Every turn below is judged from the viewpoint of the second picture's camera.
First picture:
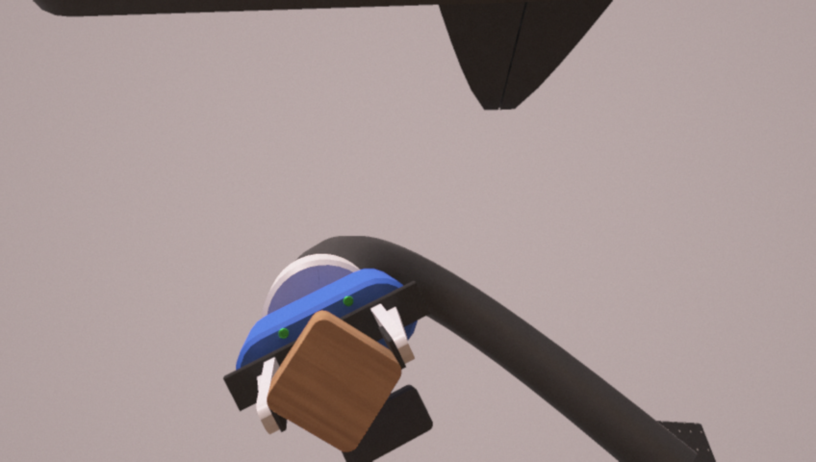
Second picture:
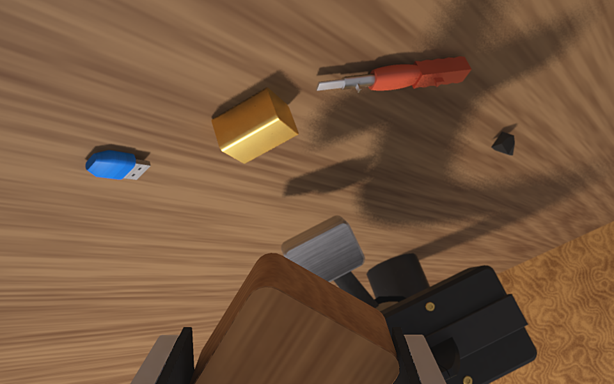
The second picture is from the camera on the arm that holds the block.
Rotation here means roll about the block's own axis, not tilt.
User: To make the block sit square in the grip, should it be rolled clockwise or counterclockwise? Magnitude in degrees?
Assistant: 31 degrees counterclockwise
